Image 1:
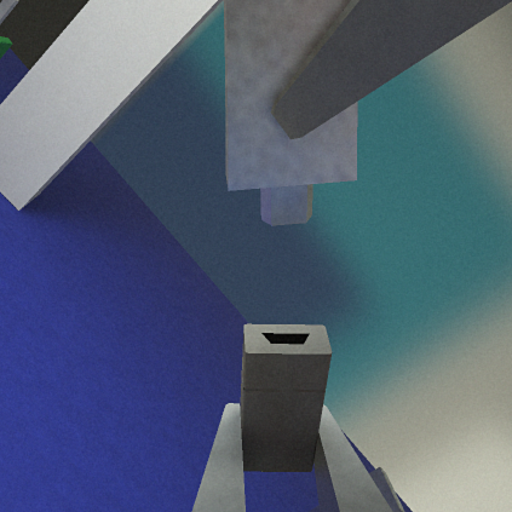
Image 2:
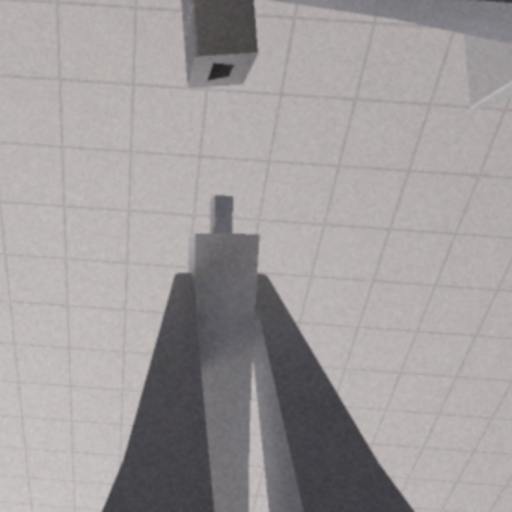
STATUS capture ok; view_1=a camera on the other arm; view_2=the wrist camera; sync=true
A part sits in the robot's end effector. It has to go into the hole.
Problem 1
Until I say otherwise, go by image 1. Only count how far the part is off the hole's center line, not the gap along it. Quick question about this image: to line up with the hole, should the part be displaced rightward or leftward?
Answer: It should be displaced rightward.

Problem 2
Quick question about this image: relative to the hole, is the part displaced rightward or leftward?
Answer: It's displaced leftward.

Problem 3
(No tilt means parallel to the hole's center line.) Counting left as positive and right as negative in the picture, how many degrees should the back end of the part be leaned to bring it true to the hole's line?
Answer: -5.2°

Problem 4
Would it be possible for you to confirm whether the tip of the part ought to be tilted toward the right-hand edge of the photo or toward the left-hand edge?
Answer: It ought to be tilted toward the left-hand edge.

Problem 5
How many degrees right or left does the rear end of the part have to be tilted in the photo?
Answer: 5.2° right.

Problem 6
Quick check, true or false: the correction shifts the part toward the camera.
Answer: True

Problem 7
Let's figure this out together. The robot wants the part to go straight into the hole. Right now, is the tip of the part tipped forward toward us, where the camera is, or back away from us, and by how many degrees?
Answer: Forward toward us, 4.1 degrees.
